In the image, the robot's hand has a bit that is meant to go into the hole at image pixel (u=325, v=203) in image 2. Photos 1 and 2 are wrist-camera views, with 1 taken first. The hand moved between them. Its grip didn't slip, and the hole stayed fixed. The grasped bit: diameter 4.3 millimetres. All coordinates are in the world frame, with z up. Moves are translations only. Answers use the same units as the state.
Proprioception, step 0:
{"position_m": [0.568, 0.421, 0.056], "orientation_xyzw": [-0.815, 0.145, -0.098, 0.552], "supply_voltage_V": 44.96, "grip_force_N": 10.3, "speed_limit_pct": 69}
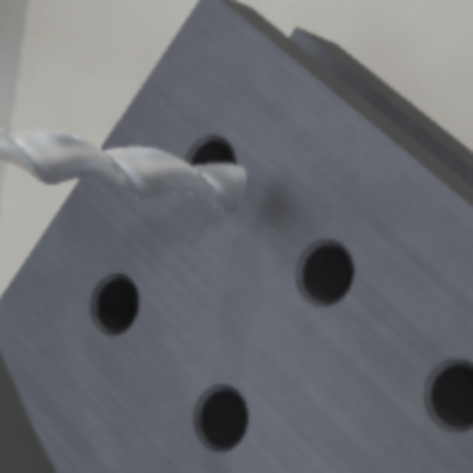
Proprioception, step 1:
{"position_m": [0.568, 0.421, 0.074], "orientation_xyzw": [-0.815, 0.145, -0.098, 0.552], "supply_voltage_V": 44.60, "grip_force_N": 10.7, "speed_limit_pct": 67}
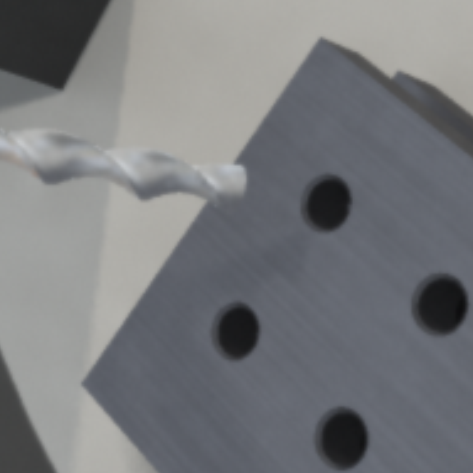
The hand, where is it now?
[0.568, 0.421, 0.074]

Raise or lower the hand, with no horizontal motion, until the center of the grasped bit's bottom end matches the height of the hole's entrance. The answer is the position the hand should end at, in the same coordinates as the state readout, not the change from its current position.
[0.568, 0.421, 0.052]

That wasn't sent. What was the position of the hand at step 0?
[0.568, 0.421, 0.056]

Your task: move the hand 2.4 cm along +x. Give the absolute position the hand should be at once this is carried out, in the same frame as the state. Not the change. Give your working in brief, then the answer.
Now at [0.568, 0.421, 0.074]
Move by [0.024, 0.000, 0.000]
x: 0.568 + 0.024 = 0.592
y: 0.421 + 0.000 = 0.421
z: 0.074 + 0.000 = 0.074
Answer: [0.592, 0.421, 0.074]
